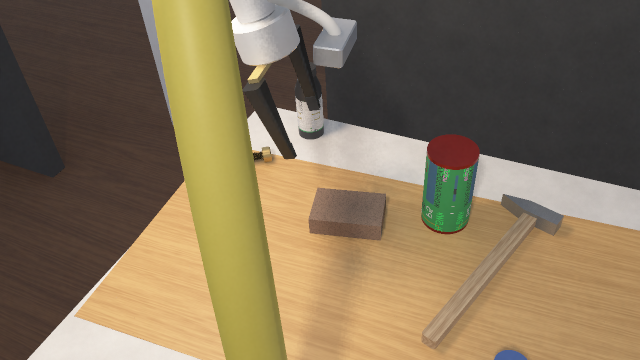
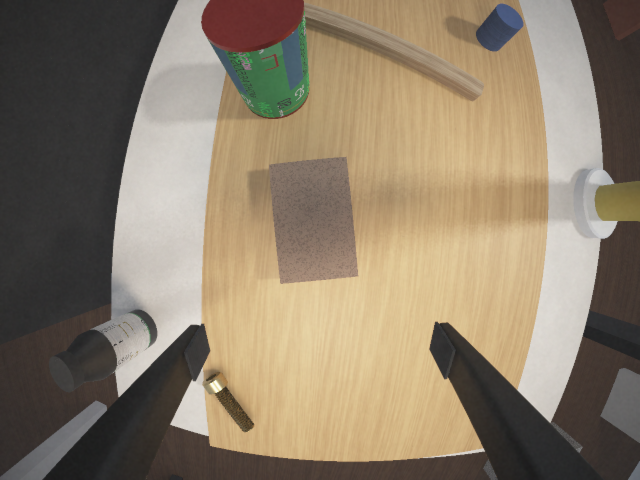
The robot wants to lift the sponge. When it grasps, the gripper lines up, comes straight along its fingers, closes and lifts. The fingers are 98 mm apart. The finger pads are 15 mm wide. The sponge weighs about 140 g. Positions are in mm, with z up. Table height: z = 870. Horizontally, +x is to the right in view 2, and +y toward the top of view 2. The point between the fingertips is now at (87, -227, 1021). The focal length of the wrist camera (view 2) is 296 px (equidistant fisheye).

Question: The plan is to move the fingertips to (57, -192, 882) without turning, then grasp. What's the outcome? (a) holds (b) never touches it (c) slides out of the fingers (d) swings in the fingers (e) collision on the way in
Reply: e

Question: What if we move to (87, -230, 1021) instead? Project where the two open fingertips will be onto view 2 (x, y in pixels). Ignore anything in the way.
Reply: (208, 343) and (431, 341)

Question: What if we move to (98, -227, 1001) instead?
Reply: (242, 324) and (437, 319)
